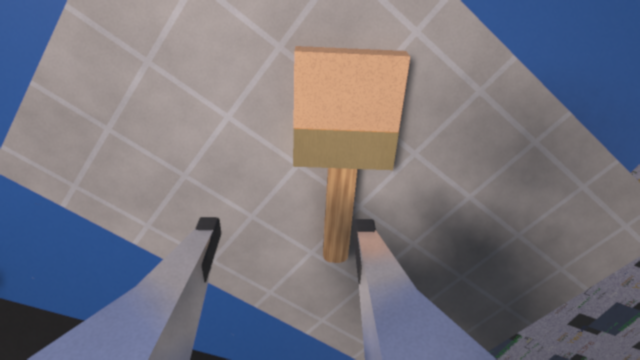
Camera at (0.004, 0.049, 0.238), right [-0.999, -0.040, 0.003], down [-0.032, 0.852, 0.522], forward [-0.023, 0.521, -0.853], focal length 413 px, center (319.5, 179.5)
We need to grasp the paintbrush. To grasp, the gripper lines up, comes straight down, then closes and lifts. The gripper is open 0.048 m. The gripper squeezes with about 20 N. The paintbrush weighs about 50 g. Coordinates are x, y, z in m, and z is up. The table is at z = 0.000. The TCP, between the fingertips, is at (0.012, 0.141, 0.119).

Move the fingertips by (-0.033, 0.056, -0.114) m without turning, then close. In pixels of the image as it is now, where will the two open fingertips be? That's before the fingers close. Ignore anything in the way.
(311, 188) and (383, 189)

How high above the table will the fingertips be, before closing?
0.006 m

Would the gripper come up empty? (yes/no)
no
